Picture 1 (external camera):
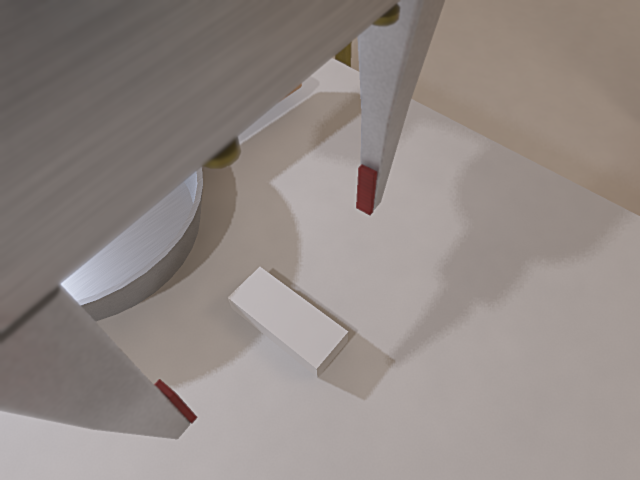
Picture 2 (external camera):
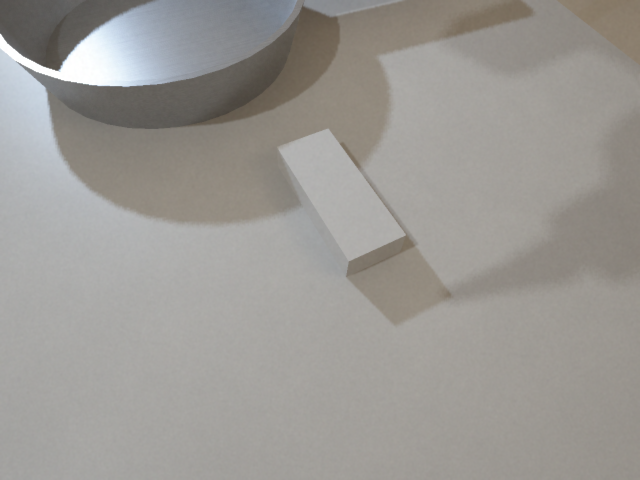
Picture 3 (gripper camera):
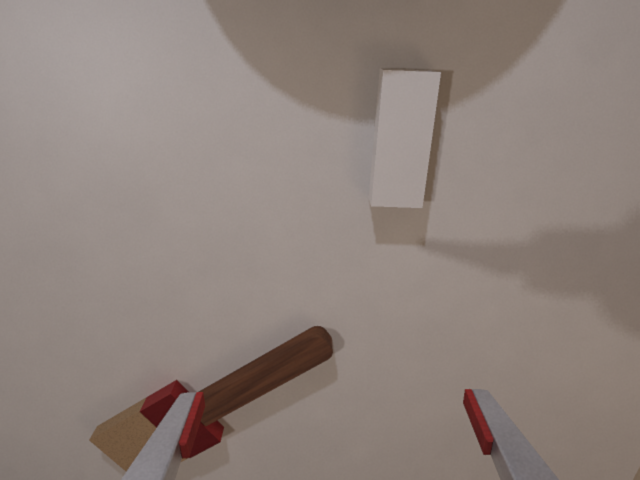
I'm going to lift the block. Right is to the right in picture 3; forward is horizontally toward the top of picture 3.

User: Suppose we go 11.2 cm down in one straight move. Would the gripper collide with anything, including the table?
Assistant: No.
